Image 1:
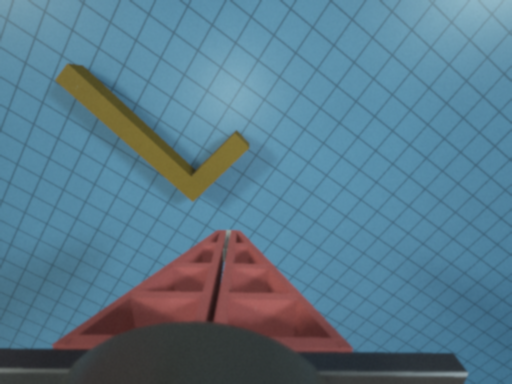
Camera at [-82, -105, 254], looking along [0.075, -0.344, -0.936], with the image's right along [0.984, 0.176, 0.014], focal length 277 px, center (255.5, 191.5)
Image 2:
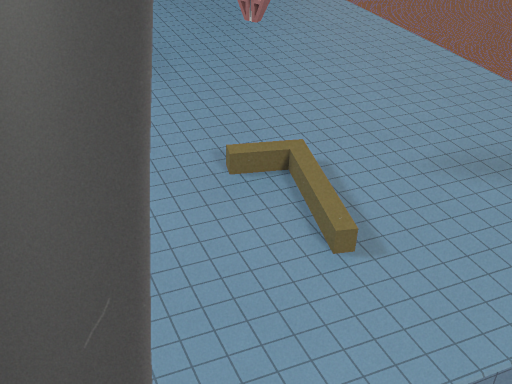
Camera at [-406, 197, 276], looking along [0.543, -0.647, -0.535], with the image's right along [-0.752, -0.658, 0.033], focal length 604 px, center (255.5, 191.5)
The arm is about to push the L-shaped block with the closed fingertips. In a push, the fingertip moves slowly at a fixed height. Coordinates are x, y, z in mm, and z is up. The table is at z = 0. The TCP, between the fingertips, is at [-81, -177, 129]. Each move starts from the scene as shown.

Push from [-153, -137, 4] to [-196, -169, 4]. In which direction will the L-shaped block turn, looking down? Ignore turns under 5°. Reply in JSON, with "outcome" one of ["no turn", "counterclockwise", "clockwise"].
{"outcome": "counterclockwise"}

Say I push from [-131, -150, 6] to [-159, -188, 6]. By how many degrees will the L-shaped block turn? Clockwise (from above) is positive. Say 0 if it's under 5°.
18

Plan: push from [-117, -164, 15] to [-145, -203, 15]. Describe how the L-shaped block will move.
It slides, and turns clockwise by about 20° (seen from above).

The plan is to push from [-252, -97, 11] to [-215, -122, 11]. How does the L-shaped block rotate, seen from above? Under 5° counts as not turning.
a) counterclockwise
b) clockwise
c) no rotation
c

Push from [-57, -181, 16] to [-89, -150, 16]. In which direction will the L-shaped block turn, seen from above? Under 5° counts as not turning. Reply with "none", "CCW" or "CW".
CCW

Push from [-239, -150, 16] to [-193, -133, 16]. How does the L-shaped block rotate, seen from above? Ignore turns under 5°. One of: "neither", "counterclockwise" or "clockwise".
clockwise

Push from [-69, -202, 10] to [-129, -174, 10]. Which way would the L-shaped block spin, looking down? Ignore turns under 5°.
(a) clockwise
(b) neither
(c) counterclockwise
b

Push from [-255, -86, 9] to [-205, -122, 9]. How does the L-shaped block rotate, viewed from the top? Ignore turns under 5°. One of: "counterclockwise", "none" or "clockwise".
none

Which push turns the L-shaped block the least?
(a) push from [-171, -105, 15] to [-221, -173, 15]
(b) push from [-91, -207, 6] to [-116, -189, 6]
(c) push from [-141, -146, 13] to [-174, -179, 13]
(b)
